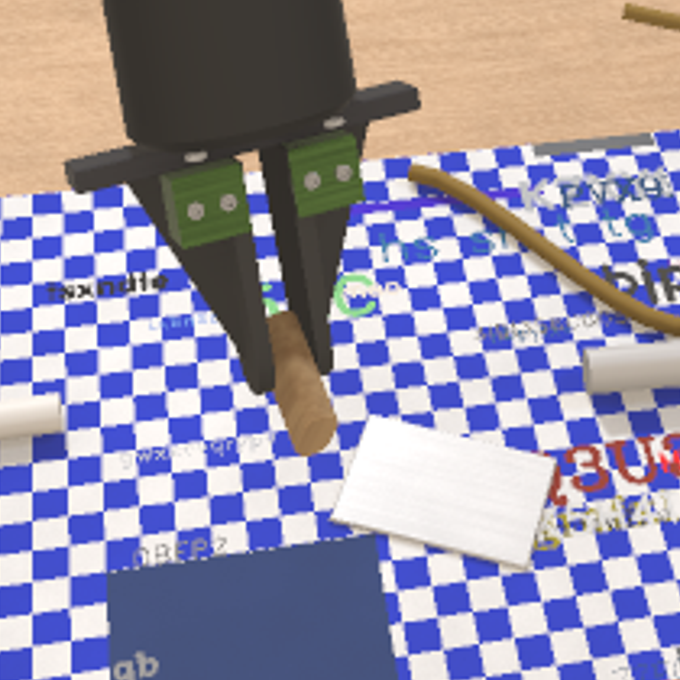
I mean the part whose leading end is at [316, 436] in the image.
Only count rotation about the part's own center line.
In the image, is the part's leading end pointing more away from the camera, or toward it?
toward
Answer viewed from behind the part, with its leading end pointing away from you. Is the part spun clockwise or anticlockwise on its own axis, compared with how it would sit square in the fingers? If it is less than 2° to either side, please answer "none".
anticlockwise
